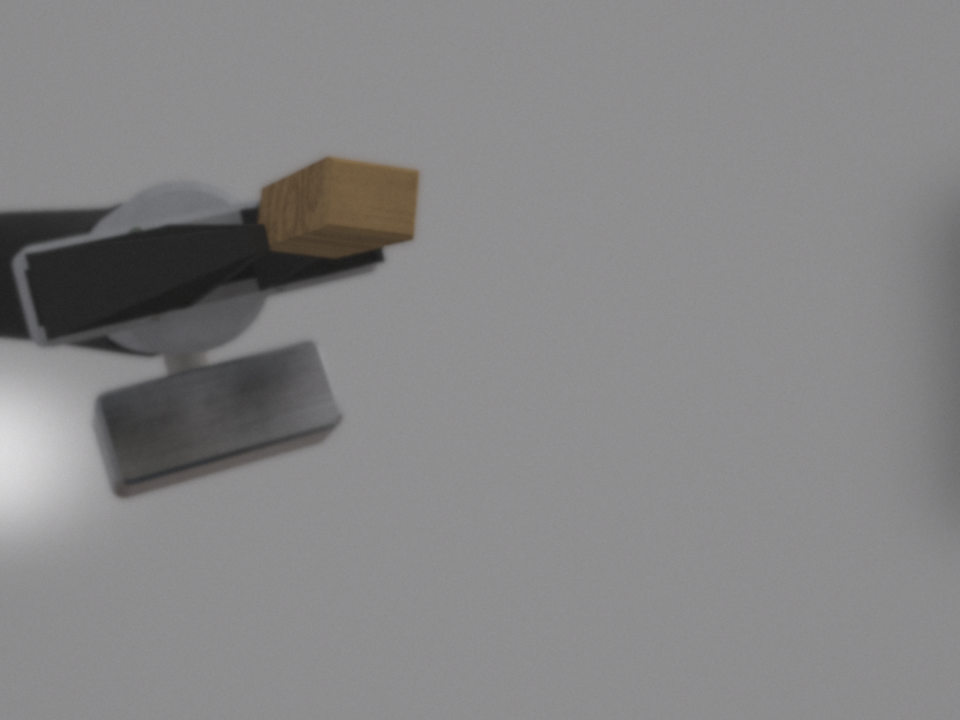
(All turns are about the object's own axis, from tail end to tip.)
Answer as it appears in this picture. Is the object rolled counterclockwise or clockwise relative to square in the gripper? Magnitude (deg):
19.0° clockwise
